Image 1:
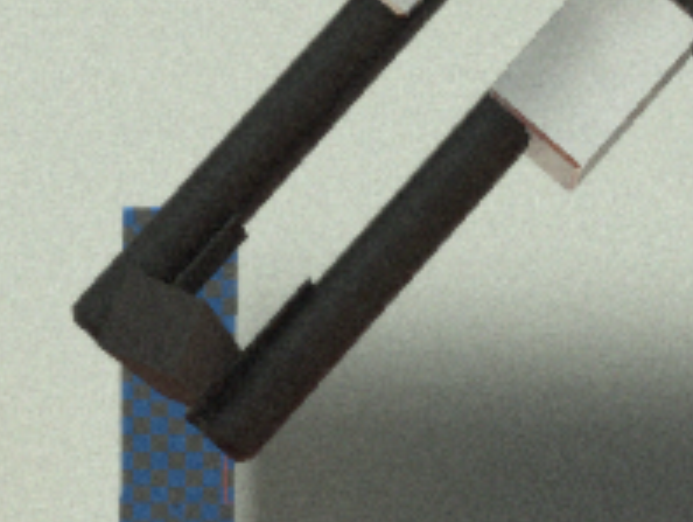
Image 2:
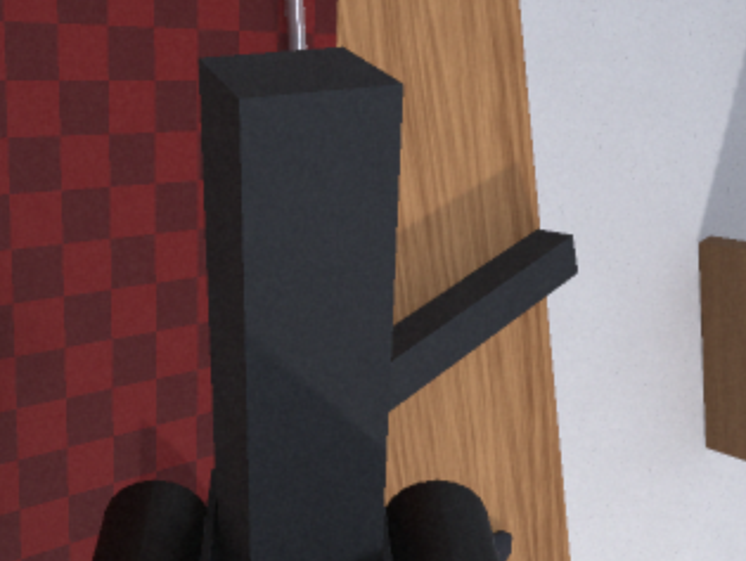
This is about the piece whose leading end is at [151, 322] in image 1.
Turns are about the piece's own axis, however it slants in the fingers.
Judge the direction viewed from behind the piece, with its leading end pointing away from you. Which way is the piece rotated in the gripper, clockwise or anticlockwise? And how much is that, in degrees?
Clockwise, 18.4°
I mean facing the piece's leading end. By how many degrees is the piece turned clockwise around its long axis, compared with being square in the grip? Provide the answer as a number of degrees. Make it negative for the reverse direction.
-18.4
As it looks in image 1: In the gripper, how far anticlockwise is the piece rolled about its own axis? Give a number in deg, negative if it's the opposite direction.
18.4
